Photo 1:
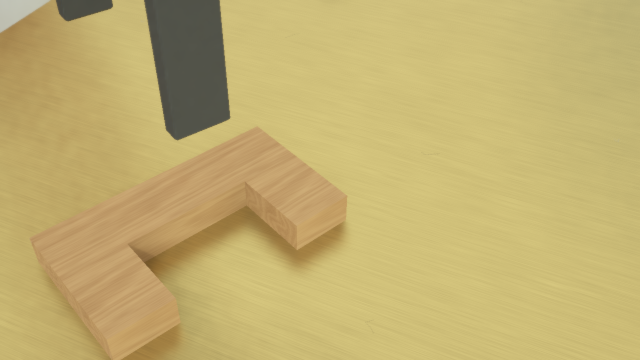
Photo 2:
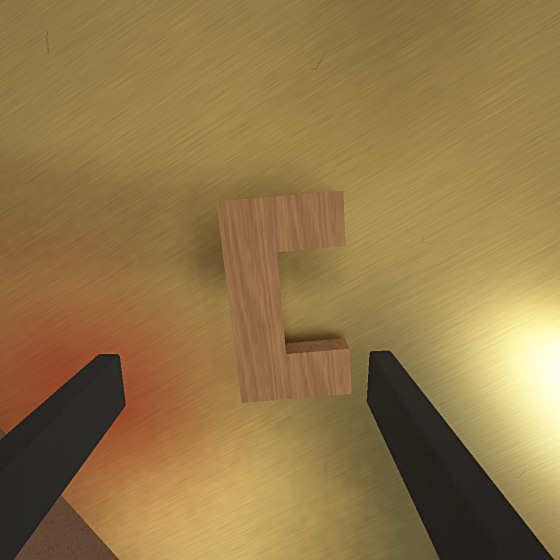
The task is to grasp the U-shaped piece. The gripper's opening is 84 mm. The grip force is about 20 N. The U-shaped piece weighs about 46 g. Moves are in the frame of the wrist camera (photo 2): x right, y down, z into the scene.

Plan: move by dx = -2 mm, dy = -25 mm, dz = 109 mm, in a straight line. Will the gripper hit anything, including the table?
Yes.
